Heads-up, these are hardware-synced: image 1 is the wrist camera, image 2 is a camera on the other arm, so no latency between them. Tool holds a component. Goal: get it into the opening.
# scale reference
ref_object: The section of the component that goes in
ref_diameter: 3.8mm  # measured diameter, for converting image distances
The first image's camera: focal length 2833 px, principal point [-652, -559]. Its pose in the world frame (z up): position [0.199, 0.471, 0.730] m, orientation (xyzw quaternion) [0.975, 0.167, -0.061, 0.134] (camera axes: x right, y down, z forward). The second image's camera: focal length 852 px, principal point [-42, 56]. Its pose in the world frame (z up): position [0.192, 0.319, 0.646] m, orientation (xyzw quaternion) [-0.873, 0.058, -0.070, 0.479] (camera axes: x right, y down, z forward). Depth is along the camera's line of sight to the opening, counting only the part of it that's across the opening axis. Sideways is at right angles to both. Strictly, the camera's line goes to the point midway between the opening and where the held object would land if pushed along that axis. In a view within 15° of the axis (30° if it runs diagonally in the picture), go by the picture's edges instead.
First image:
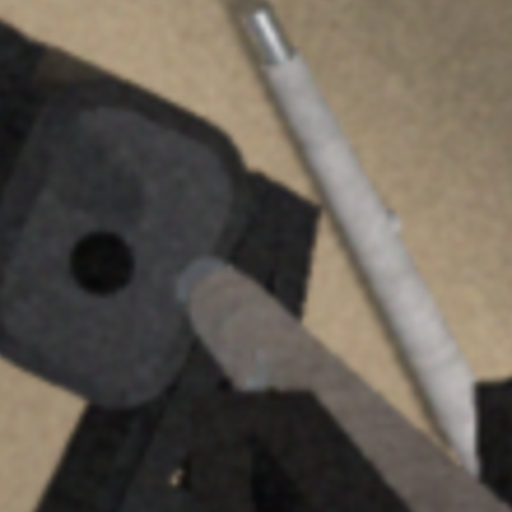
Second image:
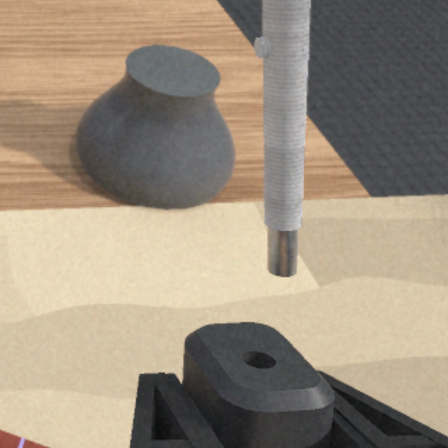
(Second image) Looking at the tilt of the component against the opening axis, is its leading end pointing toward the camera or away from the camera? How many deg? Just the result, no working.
away, 4°
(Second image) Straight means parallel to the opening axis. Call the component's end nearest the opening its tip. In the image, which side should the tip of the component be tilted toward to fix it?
Left
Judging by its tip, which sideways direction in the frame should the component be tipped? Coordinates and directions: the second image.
Left
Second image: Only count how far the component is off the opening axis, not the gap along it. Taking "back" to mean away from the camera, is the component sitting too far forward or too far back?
too far back
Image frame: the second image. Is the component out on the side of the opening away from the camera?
Yes
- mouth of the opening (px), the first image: [102, 263]
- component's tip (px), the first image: [209, 288]
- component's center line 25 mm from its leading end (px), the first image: [288, 377]
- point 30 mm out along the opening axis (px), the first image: [223, 359]
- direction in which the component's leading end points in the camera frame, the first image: [0.13, 0.11, 0.99]
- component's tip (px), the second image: [282, 270]
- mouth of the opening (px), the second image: [258, 359]
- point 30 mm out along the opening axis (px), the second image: [274, 141]
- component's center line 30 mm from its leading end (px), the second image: [285, 51]
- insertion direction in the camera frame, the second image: [0.00, 0.98, 0.19]
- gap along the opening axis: 12 mm
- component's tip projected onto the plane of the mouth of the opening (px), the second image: [276, 349]
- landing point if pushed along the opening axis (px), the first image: [163, 256]
